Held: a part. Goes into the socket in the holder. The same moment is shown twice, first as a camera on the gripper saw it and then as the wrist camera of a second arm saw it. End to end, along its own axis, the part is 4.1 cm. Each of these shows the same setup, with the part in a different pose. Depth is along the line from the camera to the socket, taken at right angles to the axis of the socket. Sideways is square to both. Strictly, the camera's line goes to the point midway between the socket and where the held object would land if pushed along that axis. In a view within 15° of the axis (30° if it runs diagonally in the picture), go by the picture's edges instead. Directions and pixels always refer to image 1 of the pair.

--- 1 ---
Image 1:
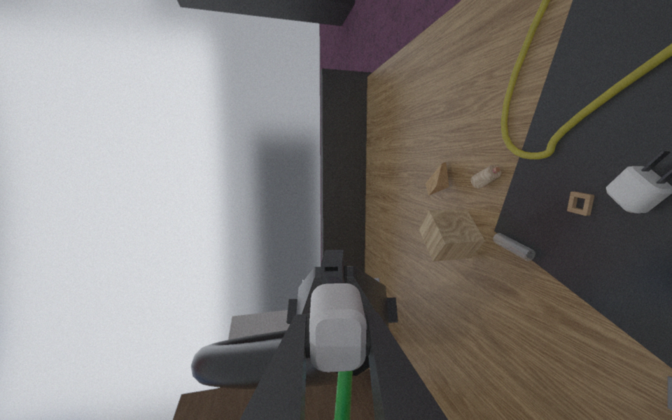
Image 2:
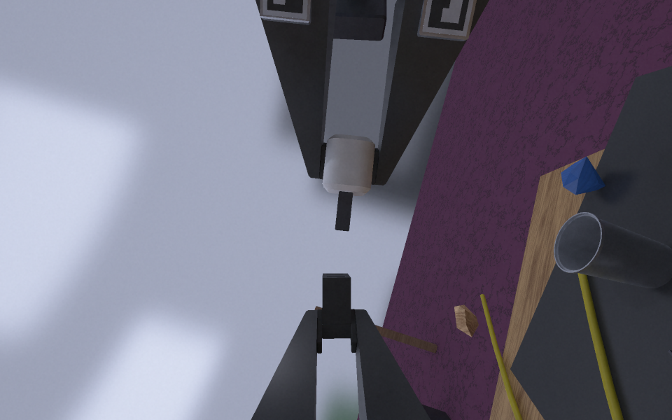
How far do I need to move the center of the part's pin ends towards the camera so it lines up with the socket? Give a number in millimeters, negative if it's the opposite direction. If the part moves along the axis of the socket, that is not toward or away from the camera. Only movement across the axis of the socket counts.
-4.2

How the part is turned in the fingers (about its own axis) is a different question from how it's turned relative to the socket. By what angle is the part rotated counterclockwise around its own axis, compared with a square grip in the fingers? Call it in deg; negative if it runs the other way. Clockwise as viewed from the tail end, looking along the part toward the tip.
0

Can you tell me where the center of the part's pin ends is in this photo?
(334, 289)

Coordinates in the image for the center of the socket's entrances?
(332, 279)

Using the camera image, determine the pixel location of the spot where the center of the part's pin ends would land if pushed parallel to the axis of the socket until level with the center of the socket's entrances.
(336, 273)

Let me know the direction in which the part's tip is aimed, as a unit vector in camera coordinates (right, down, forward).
[-0.06, -0.26, 0.96]

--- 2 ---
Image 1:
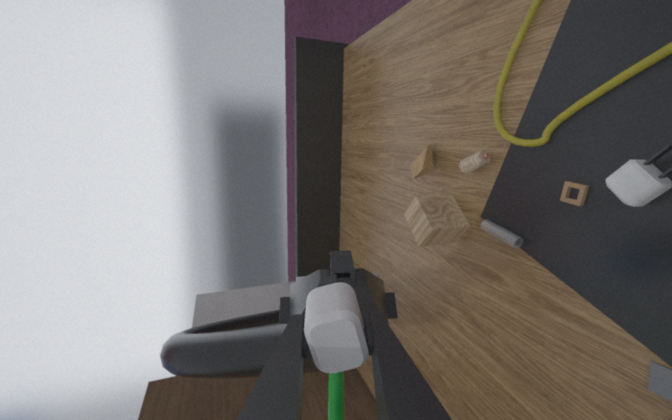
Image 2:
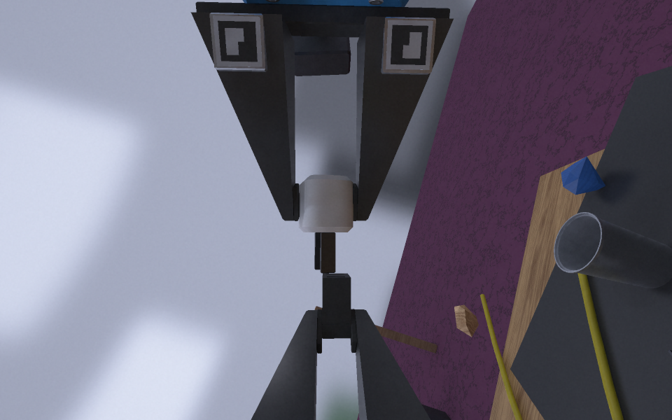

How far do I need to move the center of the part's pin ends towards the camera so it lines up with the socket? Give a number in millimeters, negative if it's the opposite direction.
-1.2

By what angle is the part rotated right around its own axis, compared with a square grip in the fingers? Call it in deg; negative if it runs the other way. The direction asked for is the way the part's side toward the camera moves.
-14

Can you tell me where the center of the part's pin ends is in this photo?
(333, 287)

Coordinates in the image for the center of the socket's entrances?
(343, 287)

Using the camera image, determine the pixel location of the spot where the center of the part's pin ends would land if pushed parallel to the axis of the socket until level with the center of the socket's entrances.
(333, 285)

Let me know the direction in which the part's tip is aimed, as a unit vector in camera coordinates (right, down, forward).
[-0.06, -0.30, 0.95]

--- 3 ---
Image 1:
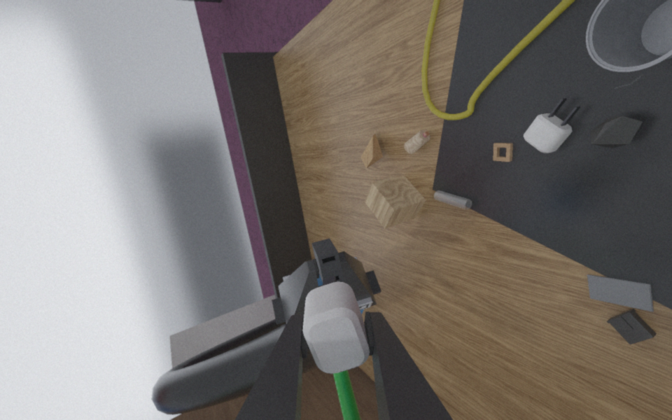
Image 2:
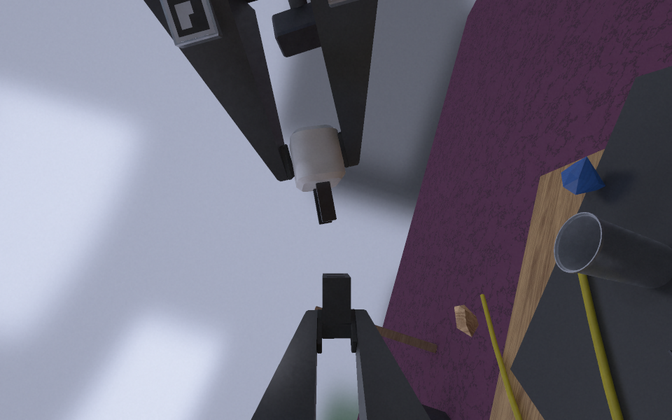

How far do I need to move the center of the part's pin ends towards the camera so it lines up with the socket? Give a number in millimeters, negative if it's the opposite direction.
-1.8

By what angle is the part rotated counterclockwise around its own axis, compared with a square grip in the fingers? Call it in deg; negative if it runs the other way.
18

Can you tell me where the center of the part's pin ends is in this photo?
(333, 289)

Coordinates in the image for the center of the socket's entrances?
(331, 269)

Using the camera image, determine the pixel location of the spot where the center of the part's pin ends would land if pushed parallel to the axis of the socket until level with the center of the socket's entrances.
(324, 269)

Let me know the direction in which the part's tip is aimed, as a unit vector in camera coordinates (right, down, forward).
[-0.06, -0.26, 0.96]
